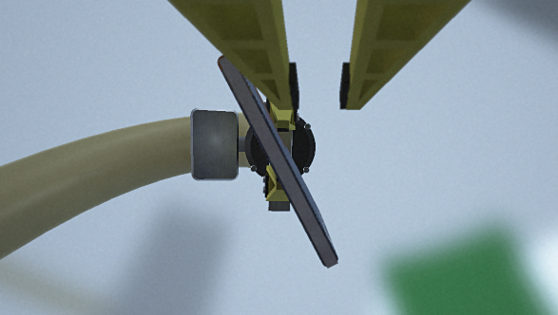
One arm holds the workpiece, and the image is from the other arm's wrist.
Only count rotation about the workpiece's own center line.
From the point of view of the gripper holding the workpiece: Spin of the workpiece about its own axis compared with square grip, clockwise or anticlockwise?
Clockwise
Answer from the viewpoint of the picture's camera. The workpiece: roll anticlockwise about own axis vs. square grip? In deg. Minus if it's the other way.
29
